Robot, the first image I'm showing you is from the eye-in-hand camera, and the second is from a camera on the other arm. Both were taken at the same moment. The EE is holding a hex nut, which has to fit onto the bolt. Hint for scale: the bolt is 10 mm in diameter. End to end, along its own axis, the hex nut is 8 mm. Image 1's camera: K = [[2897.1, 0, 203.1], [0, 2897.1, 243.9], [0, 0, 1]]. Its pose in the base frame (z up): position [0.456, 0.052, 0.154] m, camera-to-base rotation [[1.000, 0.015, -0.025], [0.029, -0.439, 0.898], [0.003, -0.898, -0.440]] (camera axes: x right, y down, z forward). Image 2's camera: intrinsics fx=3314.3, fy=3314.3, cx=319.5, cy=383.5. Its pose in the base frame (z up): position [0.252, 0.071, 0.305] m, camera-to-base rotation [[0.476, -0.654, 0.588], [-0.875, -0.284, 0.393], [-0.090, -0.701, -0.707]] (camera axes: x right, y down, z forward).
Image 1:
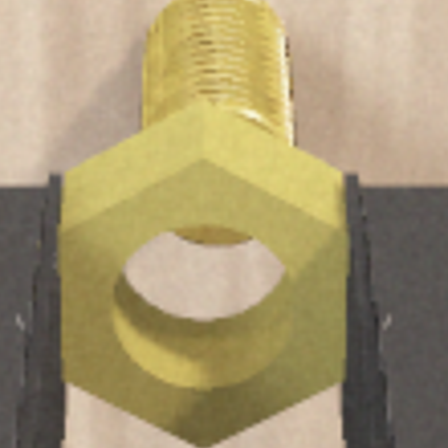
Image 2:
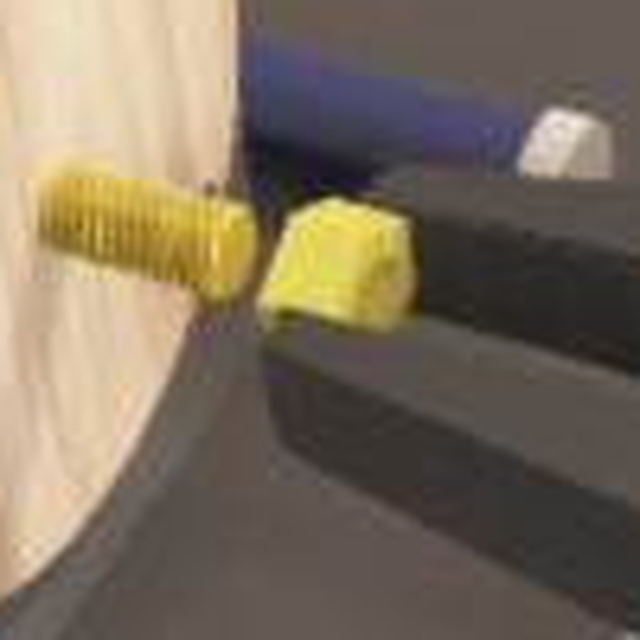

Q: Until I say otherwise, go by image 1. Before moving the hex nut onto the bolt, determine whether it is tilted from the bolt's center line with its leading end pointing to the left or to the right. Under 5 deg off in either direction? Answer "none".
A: none
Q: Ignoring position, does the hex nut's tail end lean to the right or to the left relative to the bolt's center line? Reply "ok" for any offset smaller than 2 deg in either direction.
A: ok
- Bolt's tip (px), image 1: (218, 178)
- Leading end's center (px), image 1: (203, 241)
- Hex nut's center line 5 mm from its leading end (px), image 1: (203, 279)
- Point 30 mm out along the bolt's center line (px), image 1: (221, 421)
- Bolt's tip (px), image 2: (234, 254)
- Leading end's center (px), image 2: (298, 283)
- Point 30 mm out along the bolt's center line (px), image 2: (506, 332)
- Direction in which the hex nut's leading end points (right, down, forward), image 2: [-0.89, -0.26, 0.38]
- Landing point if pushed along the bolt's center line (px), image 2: (230, 264)
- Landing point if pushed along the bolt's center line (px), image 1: (203, 186)
